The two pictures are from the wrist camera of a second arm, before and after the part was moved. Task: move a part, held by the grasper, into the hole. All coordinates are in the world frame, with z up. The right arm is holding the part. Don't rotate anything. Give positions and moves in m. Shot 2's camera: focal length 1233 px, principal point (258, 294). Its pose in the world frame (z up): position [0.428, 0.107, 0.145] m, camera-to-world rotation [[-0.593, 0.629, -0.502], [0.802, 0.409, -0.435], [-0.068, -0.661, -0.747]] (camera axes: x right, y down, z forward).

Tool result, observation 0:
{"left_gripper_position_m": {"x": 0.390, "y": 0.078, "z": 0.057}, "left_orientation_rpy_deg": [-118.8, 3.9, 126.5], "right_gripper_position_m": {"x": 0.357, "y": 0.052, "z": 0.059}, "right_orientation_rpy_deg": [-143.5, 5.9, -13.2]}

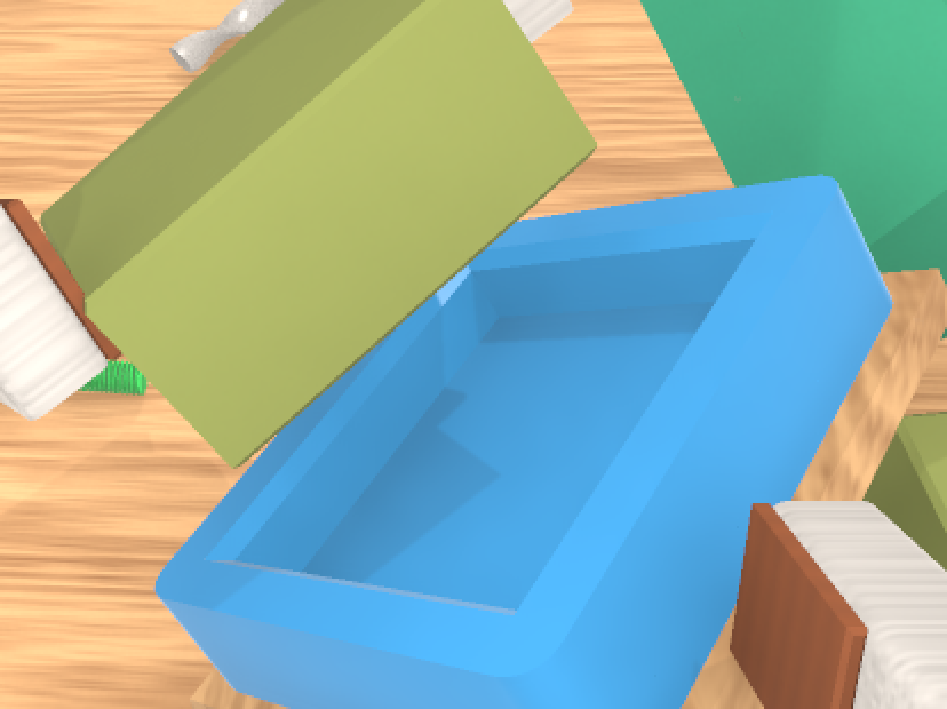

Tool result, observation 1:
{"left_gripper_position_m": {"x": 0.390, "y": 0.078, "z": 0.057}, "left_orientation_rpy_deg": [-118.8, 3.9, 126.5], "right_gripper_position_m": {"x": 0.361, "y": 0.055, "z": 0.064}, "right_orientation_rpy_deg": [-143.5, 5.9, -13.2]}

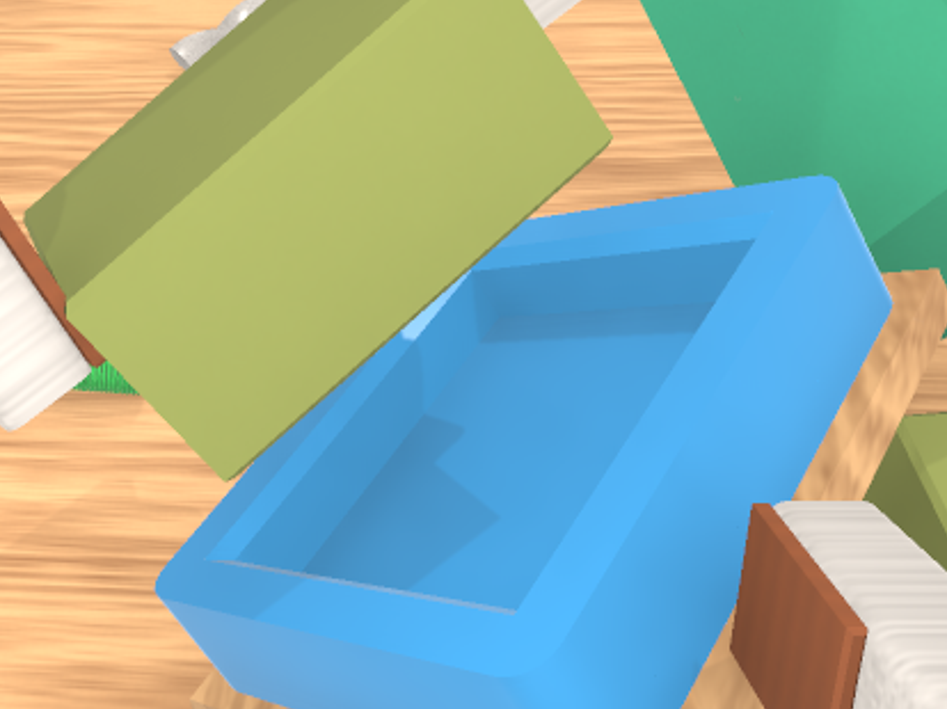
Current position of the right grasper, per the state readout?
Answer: {"x": 0.361, "y": 0.055, "z": 0.064}
